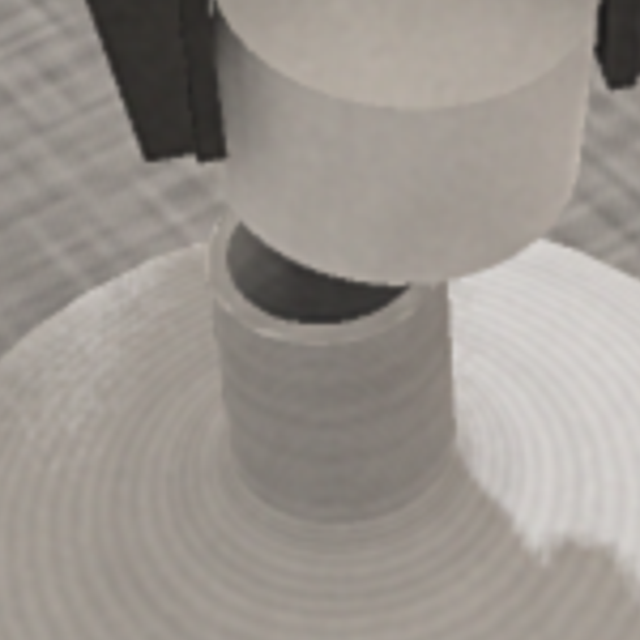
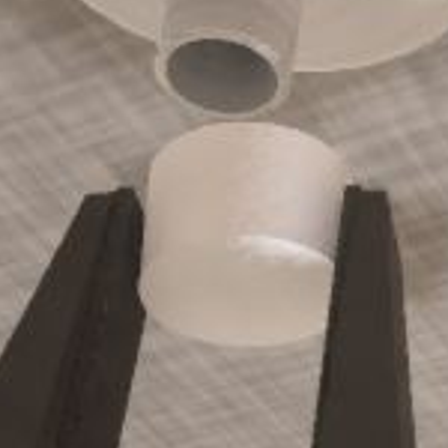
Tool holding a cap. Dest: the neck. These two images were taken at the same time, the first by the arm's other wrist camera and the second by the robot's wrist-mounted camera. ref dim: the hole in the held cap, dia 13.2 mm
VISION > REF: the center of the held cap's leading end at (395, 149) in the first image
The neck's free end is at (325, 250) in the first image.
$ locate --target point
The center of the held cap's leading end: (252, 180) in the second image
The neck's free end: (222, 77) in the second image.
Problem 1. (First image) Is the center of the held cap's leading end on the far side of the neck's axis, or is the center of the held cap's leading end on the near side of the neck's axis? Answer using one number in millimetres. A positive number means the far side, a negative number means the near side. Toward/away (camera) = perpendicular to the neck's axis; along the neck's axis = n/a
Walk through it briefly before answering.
The first image: leading end at (395, 149), neck at (325, 250)
The second image: leading end at (252, 180), neck at (222, 77)
Let g be the gap along the axis, d the offset away from the first image's camera, and s the offset to the right in the first image
s ≈ 3.6 mm
In the first image it looks 4.2 mm out along the axis: 0.68 g + 0.73 d - 0.01 s = 4.2
In the second image it looks 8.0 mm out along the axis: 0.75 g - 0.65 d - 0.13 s = 8.0
Solving: g = 9.0 mm, d = -2.6 mm
Answer: -2.6
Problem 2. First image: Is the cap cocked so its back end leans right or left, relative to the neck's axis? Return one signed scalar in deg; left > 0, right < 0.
-5
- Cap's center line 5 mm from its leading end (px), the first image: (400, 71)
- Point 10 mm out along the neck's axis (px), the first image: (311, 101)
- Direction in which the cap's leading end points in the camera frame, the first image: [-0.09, 0.69, 0.72]
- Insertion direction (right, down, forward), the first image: [0.00, 0.71, 0.71]
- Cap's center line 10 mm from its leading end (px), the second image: (247, 280)
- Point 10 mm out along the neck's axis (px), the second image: (204, 166)
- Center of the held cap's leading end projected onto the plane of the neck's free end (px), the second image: (266, 100)
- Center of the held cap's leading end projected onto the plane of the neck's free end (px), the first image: (404, 284)
